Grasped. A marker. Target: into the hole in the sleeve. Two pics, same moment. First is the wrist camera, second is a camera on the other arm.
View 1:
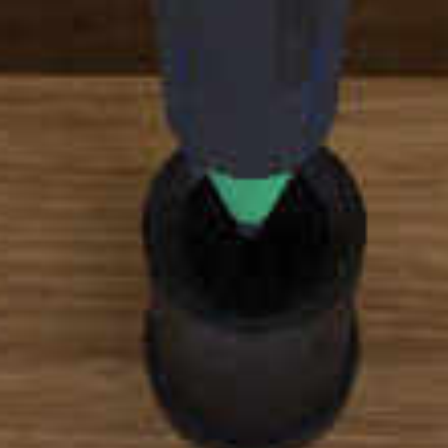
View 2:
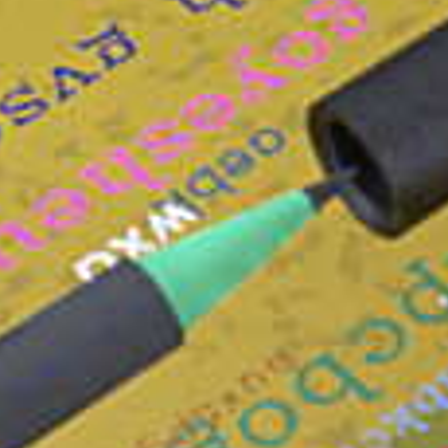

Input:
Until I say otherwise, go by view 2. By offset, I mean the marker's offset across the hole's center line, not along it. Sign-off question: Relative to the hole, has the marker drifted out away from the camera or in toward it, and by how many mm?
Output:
In toward the camera, 0.6 mm
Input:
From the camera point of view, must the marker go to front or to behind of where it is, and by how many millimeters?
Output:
To behind, 0.6 mm
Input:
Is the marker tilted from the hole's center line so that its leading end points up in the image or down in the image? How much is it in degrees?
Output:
0°
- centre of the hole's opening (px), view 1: (254, 225)
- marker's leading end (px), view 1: (249, 230)
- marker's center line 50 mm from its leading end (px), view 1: (251, 13)
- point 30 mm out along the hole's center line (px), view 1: (256, 111)
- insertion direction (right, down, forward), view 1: [0.02, 0.31, 0.95]
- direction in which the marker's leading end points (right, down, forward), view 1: [0.02, 0.31, 0.95]
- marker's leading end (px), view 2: (353, 172)
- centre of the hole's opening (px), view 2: (353, 172)
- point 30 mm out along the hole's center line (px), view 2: (177, 285)
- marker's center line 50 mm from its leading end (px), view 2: (52, 366)
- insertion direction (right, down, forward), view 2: [0.77, -0.53, 0.36]
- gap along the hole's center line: 0.2 mm
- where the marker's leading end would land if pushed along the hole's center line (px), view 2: (354, 171)
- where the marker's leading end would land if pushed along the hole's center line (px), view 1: (249, 230)
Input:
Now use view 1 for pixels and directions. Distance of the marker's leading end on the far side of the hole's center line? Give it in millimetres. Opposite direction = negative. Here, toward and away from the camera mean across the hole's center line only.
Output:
-0.5
